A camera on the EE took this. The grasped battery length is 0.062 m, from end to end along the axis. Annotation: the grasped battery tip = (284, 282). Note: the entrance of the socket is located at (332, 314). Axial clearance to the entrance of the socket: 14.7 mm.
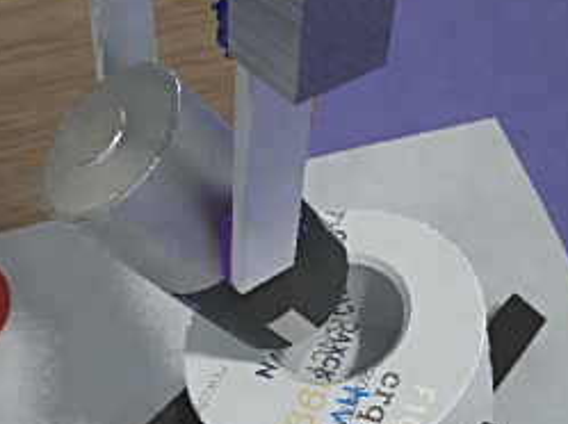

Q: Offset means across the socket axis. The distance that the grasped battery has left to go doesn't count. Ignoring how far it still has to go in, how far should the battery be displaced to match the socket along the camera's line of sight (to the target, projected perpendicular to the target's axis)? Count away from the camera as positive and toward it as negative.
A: -2.8 mm

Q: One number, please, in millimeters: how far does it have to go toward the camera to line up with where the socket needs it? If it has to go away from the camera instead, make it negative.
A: +2.8 mm

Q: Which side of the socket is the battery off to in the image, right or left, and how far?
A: Left, 7.3 mm

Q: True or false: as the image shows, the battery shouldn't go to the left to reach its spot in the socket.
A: True

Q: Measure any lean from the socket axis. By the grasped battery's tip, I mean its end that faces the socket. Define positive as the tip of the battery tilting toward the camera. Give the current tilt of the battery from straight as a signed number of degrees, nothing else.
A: -3.1

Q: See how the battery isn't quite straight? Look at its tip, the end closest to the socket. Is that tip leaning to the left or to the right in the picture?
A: Right

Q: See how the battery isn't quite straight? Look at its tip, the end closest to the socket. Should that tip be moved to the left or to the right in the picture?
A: Left

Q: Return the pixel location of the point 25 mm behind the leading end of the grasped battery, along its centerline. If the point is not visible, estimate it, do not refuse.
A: (221, 232)

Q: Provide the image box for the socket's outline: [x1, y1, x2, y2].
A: [264, 258, 403, 376]

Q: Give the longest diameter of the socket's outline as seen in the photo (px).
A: 142

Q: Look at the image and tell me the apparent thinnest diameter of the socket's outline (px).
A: 114

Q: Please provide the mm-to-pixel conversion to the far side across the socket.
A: 3.4

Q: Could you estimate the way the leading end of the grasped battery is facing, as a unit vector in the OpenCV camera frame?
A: [0.59, 0.45, 0.67]

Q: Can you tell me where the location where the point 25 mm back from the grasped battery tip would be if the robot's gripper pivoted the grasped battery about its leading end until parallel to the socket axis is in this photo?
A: (250, 210)

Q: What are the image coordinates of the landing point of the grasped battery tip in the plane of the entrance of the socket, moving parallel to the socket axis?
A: (300, 318)
